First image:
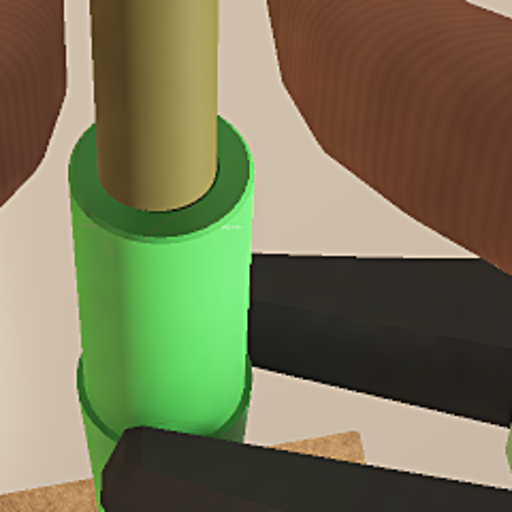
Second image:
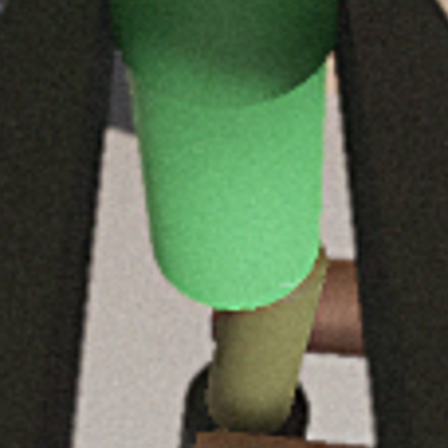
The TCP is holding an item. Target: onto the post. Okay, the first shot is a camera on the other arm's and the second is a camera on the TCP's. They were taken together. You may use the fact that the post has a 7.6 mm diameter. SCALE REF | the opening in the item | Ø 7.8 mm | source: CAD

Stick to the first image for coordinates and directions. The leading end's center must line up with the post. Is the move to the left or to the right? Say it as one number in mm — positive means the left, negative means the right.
0.3
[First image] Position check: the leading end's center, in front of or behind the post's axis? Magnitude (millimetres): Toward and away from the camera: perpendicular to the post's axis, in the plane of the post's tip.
3.4 mm behind
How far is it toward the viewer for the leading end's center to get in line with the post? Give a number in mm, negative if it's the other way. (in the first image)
3.4
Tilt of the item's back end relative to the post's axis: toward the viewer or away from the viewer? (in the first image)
away
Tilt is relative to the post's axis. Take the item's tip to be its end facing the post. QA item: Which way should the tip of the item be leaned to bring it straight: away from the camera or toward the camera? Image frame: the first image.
The tip should be leaned 6° away from the camera.
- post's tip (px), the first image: [157, 187]
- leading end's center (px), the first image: [161, 166]
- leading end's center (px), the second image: [235, 235]
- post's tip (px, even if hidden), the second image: [280, 245]
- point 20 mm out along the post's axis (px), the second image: [313, 83]
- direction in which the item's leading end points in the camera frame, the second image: [0.03, 0.63, 0.78]
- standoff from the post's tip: 1.4 mm
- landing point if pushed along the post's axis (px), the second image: [233, 245]
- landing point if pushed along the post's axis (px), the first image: [160, 150]
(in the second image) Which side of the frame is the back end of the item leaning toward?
Left
